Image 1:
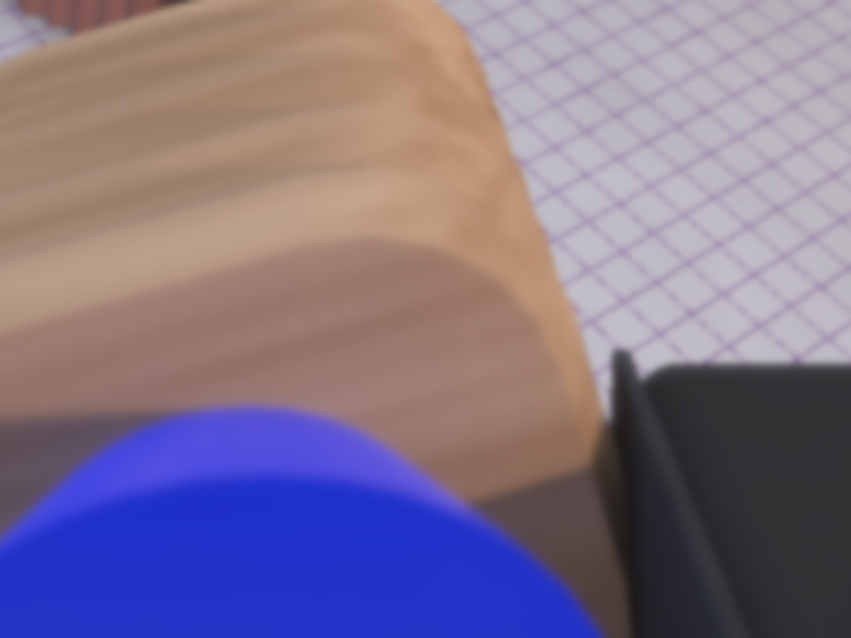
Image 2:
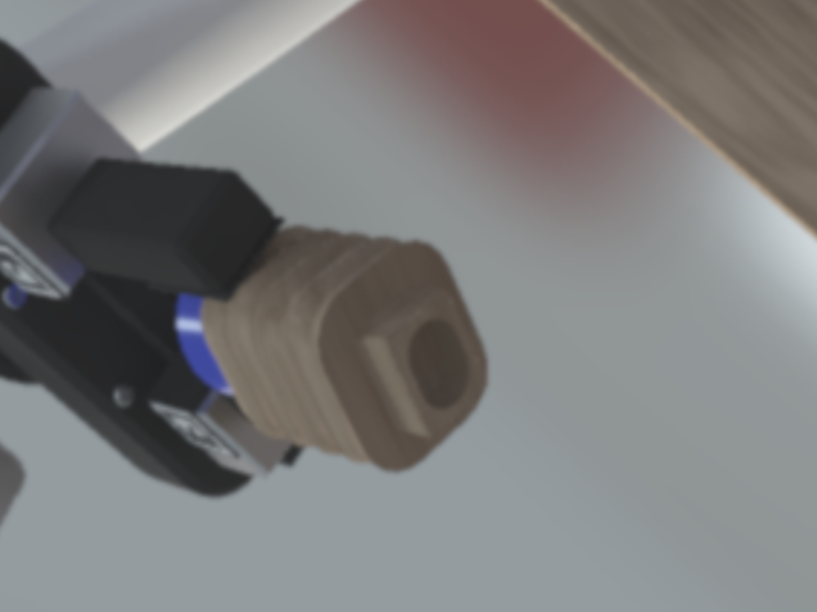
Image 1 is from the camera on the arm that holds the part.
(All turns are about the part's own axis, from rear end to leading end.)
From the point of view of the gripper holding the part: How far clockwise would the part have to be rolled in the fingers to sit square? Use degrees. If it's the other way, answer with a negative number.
17
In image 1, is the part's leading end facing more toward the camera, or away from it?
Away
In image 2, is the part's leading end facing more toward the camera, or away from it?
Toward
